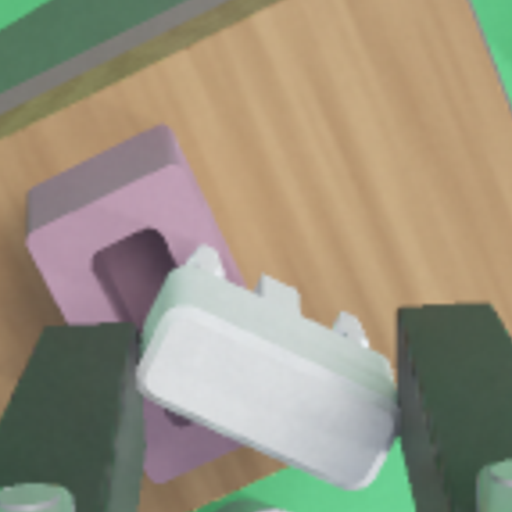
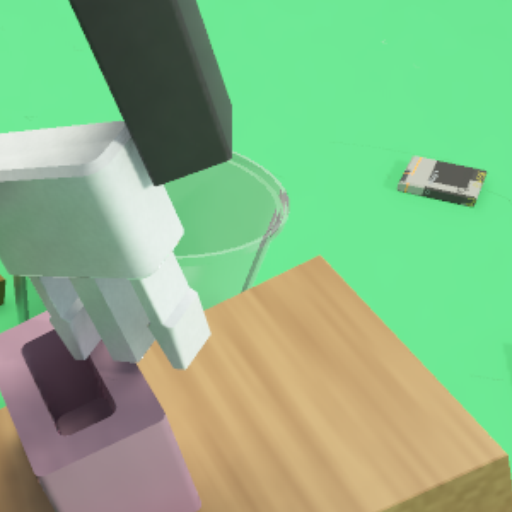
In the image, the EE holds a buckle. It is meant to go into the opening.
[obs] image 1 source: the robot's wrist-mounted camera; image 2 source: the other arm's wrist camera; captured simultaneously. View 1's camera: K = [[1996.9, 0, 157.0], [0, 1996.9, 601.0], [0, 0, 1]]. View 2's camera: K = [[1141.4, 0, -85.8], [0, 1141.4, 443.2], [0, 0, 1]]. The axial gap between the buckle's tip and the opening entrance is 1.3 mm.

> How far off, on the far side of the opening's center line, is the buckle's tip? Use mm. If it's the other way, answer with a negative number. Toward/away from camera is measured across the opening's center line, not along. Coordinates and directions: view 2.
-1.9
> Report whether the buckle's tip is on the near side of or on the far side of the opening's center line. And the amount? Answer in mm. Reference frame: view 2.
near side, 1.9 mm
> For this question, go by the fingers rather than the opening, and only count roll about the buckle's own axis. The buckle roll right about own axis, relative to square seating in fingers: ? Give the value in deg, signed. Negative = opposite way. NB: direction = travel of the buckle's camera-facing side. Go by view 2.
-29.1
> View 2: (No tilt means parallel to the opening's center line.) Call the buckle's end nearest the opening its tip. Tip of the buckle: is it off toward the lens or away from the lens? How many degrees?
Toward the lens, 4.9°
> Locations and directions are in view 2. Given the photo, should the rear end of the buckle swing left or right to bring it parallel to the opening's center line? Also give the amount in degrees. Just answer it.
right, 4.1 degrees
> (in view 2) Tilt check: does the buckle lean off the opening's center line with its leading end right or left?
right
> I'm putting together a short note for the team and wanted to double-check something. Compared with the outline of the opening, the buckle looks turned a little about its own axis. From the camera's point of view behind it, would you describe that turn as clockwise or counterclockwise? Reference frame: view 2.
Counterclockwise
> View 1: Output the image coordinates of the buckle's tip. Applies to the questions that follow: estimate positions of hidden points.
(265, 309)
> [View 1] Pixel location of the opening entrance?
(165, 329)
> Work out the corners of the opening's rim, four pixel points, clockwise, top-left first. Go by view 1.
(84, 257), (156, 222), (243, 400), (174, 432)
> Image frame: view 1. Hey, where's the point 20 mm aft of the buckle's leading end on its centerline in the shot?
(267, 361)
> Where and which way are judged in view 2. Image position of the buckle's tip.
(140, 346)
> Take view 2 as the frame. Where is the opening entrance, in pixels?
(66, 377)
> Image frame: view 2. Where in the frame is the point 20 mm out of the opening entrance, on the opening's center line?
(17, 273)
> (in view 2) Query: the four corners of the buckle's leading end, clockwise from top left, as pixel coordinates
(99, 325), (212, 332), (185, 369), (73, 359)
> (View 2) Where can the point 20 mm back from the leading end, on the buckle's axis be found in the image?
(82, 235)
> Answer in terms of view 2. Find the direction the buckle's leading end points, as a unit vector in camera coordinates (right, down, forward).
[0.49, 0.69, 0.54]
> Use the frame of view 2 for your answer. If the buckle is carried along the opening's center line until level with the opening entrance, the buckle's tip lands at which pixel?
(142, 352)
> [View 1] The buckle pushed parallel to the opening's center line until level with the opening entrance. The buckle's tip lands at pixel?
(264, 306)
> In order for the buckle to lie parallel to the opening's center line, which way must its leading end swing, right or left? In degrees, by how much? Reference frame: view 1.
left, 4.6 degrees
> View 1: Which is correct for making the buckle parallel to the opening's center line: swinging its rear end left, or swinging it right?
right
